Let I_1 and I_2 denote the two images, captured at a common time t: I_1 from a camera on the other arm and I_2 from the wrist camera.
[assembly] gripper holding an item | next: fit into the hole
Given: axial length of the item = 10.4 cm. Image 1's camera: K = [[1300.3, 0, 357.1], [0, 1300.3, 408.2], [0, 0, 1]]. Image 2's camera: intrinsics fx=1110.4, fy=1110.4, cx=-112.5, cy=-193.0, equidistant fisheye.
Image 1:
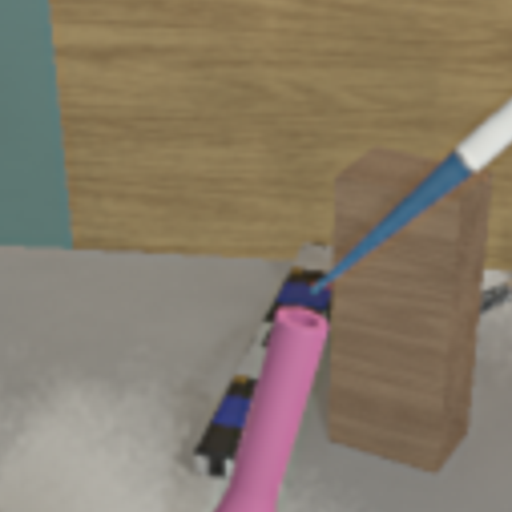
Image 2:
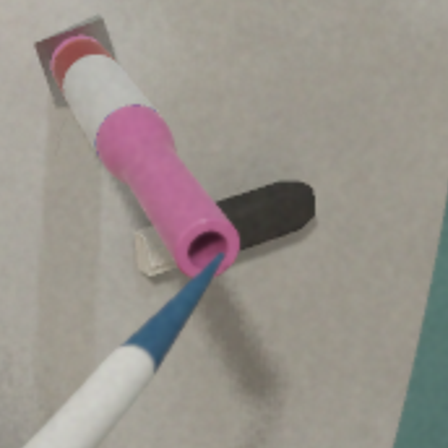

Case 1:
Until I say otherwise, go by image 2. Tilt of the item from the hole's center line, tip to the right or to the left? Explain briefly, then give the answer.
Tip at [221, 255]
50 mm back along its center line: [99, 404]
If it were straight, that would be at [341, 424]
The difference has a component of 227.5 px to the left
At about 8.55 px/mm, that's 227.5 / 8.55 = 26.6 mm
Its back end leans asin(26.6 / 50) = 32° that way, so its tip points to the right
Final answer: right
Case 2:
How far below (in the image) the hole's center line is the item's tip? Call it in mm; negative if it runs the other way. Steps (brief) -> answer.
Tip at [221, 255], hole at [208, 250]
Gap along the axis ≈ 6.5 mm
Pushed straight in, it lands at [210, 239]
Its miss has a component of 10.5 px toward the top of the picture
Scale that way ≈ 5.74 px/mm
Offset = 10.5 / 5.74 = 1.8 mm
Final answer: -1.8
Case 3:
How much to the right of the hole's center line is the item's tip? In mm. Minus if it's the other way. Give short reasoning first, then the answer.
Tip at [221, 255], hole at [208, 250]
Gap along the axis ≈ 6.5 mm
Pushed straight in, it lands at [210, 239]
Its miss has a component of 1.1 px to the right
Scale that way ≈ 6.08 px/mm
Offset = 1.1 / 6.08 = 0.2 mm
Final answer: +0.2
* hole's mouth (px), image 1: [302, 318]
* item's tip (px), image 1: [311, 293]
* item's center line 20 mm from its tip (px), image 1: [387, 227]
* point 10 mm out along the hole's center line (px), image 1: [316, 273]
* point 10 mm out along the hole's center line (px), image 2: [225, 275]
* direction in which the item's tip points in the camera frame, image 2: [0.53, 0.01, 0.85]
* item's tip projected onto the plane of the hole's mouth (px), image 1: [302, 322]
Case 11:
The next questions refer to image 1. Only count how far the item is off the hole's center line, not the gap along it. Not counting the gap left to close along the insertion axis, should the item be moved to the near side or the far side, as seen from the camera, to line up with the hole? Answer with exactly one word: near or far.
far
